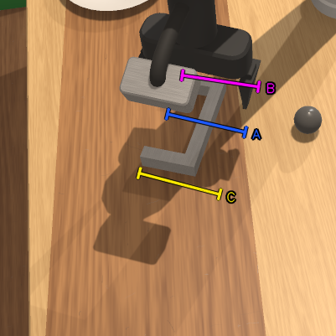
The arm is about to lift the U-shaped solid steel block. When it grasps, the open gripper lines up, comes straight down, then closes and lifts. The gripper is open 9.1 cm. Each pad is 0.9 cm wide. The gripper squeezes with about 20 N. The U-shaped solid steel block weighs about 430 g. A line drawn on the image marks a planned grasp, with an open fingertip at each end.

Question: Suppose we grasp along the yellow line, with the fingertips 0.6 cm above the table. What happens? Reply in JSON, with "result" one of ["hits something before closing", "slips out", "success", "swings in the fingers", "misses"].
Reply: {"result": "misses"}
